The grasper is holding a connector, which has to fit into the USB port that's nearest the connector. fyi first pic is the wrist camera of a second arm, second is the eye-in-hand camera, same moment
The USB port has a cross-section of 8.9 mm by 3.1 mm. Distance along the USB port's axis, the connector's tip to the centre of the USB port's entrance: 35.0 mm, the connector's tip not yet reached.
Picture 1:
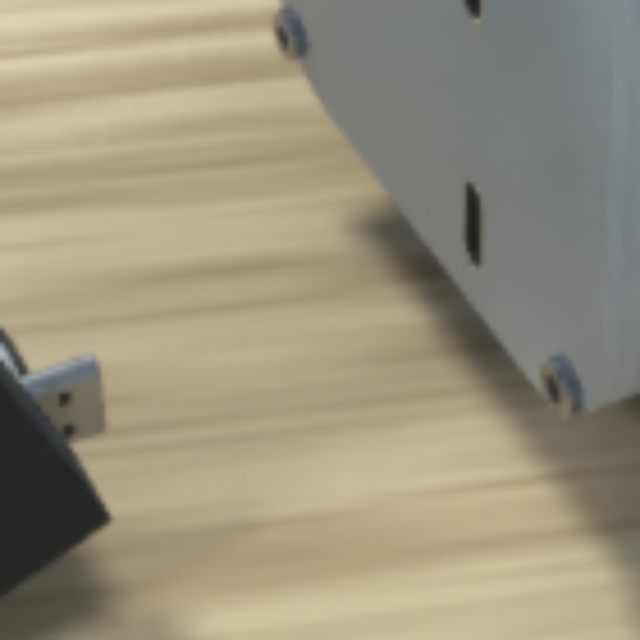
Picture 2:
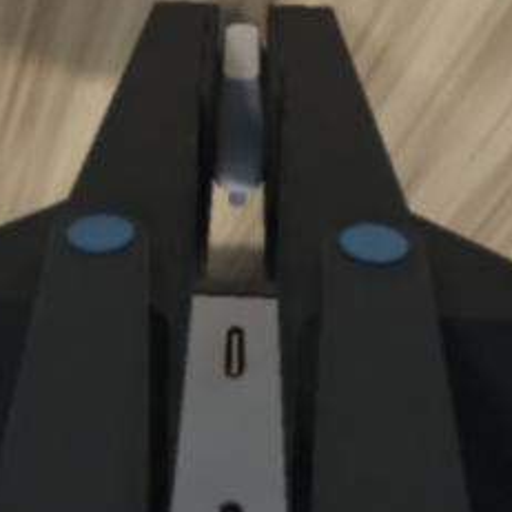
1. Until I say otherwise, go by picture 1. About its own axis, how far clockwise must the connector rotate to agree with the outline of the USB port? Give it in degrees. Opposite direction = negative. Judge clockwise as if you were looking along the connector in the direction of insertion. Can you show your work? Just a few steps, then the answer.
Across its tip, its midline runs from [93, 382] to [104, 401]
Matched to the USB port, that would run from [93, 382] to [104, 401]
So it's rolled about 0°
=> 0

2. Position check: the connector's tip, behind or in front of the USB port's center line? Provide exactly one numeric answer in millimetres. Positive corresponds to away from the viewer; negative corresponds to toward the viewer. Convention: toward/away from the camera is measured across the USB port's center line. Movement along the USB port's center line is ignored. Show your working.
Picture 1: tip at [99, 392], USB port at [473, 224]
Picture 2: tip at [238, 184], USB port at [234, 351]
Let g be the gap along the axis, d the offset away from picture 1's camera, and s the offset downward in picture 1
s ≈ 3.0 mm
In picture 1 it looks 33.8 mm out along the axis: 0.94 g + 0.34 d = 33.8
In picture 2 it looks -0.2 mm across the axis (right is positive): 0.71 d - 0.71 s = -0.2
Solving: g = 35.0 mm, d = 2.7 mm
=> 2.7

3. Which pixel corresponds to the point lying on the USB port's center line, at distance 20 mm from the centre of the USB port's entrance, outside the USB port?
[262, 297]

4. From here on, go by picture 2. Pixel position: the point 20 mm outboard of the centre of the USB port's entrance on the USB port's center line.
[237, 274]

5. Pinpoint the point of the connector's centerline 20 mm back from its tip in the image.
[241, 80]

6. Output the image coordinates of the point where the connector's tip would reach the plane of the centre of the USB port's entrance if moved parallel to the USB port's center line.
[234, 328]

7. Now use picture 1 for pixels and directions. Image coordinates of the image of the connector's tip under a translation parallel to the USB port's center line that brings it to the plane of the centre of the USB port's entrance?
[474, 260]
